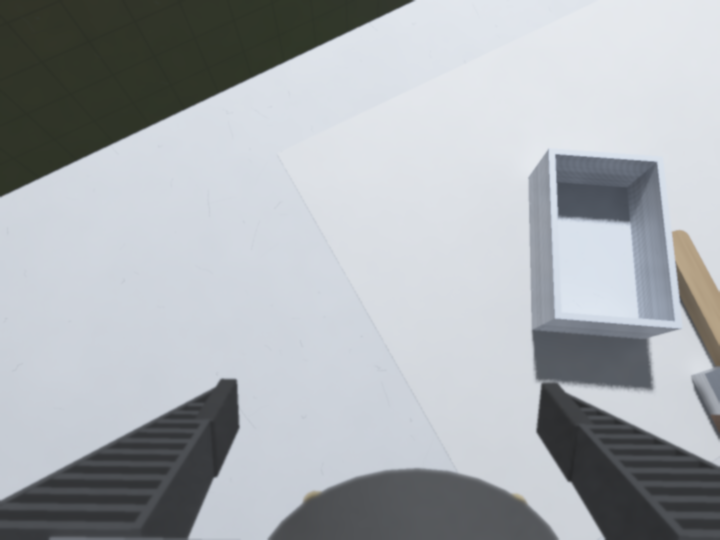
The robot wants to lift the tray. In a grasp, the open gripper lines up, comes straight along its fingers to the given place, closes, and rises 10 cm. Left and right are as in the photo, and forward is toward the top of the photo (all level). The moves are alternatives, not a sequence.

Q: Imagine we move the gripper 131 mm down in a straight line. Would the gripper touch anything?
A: No

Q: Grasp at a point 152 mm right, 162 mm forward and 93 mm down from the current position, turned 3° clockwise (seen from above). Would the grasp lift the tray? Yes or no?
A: No
